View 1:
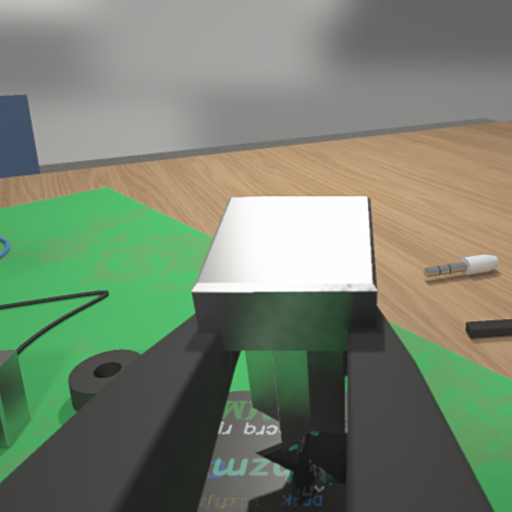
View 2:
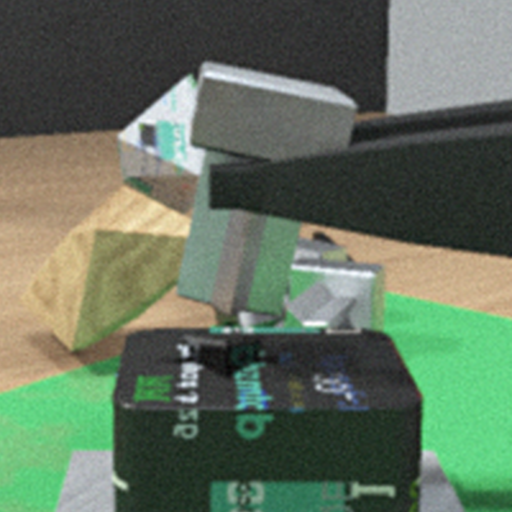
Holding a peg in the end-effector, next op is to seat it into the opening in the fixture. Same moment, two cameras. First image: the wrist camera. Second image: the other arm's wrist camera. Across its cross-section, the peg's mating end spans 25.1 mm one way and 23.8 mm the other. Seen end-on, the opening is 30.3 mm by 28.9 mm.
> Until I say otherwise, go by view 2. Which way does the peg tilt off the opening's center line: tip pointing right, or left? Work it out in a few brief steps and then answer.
Tip at (227, 302)
50 mm back along its center line: (272, 94)
If it were straight, that would be at (227, 89)
The difference has a component of 44.8 px right
At about 4.39 px/mm, that's 44.8 / 4.39 = 10.2 mm
Its tail end leans asin(10.2 / 50) = 12° that way, so its tip points left
Answer: left

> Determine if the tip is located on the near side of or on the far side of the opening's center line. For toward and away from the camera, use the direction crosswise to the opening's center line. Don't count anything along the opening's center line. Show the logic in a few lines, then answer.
View 2: tip at (227, 302), opening at (225, 353)
View 1: tip at (304, 409), opening at (322, 453)
Let g be the gap along the axis, d the offset away from view 2's camera, and s the offset to the right in view 2
s ≈ 0.4 mm
In view 2 it looks 12.0 mm out along the axis: 0.95 g + 0.32 d = 12.0
In view 1 it looks -4.5 mm across the axis (right is positive): 1.0 d - 0.09 s = -4.5
Solving: g = 14.1 mm, d = -4.5 mm
Answer: near side
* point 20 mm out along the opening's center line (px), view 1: (321, 389)
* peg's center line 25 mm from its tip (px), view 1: (299, 336)
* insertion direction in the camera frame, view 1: [0.00, 0.96, 0.28]
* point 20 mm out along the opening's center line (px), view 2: (225, 273)
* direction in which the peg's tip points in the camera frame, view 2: [-0.20, 0.97, 0.16]
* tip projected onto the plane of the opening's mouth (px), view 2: (226, 359)
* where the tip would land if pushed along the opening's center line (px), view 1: (305, 454)

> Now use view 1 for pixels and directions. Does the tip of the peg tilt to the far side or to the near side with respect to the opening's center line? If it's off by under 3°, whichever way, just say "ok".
far side
